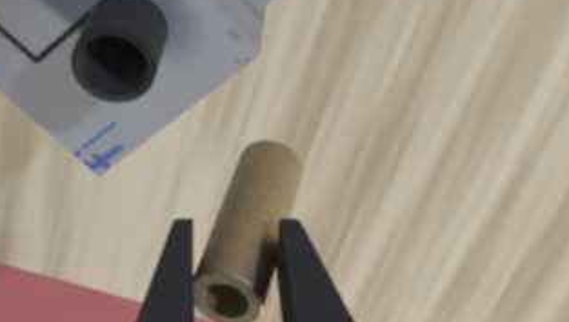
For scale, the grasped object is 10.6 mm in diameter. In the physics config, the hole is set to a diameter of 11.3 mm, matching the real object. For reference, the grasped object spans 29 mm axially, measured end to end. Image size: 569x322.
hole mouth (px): [113, 66]
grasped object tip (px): [271, 166]
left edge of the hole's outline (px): [78, 58]
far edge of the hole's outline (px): [108, 95]
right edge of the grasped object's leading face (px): [302, 176]
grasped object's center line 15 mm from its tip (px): [249, 230]
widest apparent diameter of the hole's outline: 71 px
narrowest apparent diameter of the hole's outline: 59 px
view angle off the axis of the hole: 34 deg
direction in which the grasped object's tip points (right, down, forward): [0.29, -0.50, 0.82]
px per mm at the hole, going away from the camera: 5.3
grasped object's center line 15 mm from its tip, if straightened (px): [265, 228]
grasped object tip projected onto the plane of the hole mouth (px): [271, 162]
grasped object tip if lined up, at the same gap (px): [111, 69]

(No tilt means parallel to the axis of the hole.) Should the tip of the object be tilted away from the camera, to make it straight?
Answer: Yes

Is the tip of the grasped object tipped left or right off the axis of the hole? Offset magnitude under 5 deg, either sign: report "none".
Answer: right

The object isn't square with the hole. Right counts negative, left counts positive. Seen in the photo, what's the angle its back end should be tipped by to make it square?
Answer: -8°

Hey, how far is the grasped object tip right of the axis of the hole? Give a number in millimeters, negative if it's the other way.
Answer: 28.2

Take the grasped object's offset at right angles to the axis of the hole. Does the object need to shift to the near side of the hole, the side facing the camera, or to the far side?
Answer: near

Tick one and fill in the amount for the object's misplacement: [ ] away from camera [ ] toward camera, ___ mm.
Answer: Away from camera, 11.4 mm
